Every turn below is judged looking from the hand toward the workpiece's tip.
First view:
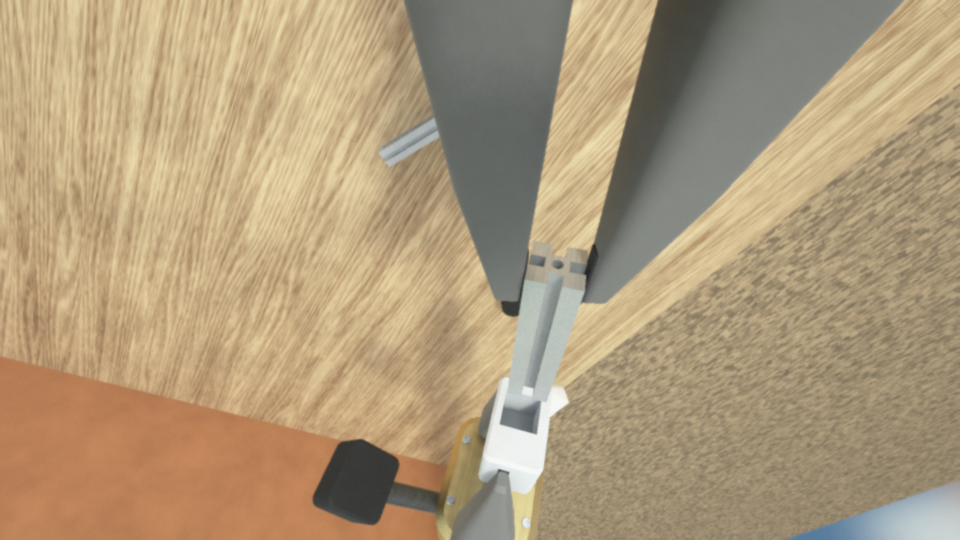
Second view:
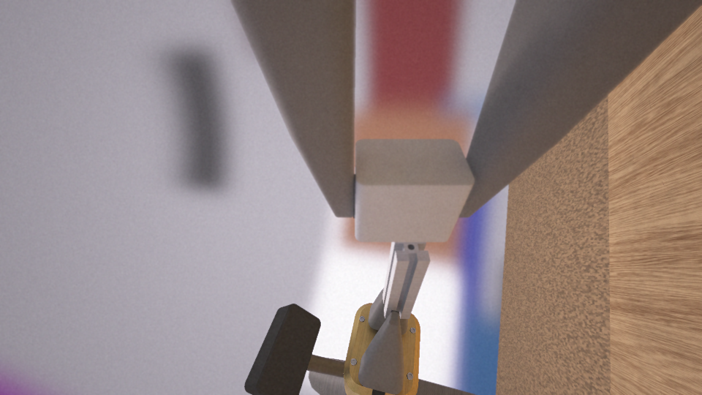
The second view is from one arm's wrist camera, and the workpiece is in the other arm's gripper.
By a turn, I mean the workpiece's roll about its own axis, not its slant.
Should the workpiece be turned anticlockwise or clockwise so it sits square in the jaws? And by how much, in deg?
13° anticlockwise
